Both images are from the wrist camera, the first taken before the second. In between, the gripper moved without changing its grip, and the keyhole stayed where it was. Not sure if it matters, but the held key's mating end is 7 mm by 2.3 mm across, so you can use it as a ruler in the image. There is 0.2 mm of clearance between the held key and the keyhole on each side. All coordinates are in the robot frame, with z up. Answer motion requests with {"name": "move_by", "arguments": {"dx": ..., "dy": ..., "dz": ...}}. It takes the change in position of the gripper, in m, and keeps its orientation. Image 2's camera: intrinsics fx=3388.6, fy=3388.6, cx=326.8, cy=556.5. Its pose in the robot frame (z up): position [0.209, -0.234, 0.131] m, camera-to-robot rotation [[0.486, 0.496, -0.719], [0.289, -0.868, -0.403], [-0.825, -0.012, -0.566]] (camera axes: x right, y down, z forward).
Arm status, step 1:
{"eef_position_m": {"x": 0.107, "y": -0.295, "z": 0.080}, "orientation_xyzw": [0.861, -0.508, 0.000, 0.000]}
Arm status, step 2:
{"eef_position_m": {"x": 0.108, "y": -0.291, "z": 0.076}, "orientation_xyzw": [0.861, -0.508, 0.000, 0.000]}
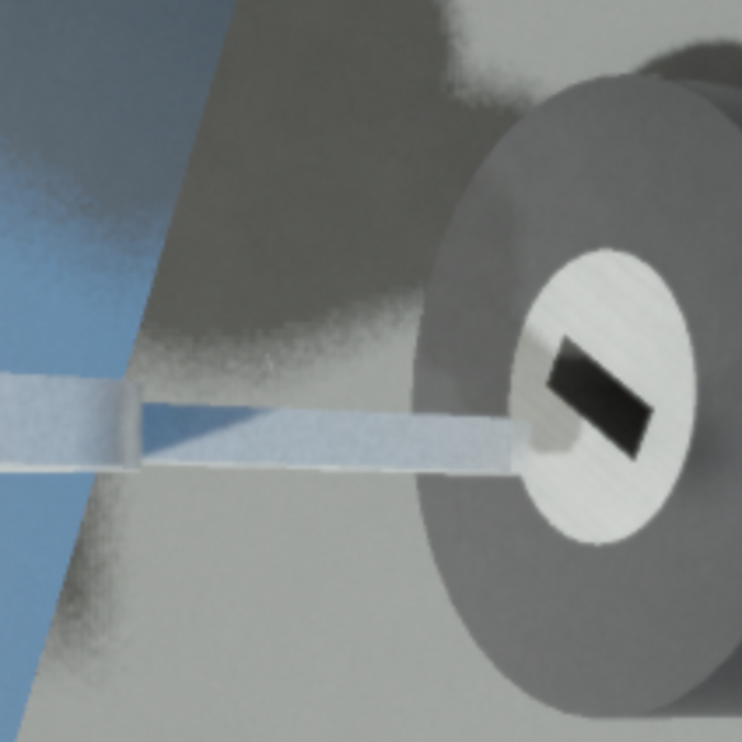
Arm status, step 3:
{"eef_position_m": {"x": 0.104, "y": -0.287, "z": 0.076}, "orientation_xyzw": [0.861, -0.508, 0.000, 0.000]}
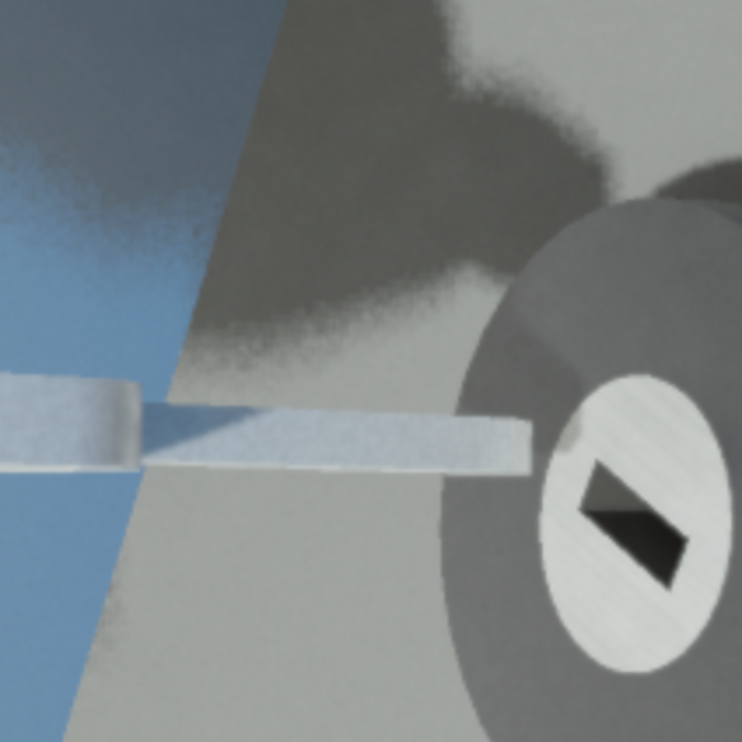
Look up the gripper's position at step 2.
{"x": 0.108, "y": -0.291, "z": 0.076}
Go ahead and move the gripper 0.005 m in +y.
{"name": "move_by", "arguments": {"dx": 0.000, "dy": 0.005, "dz": 0.000}}
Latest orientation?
[0.861, -0.508, 0.000, 0.000]
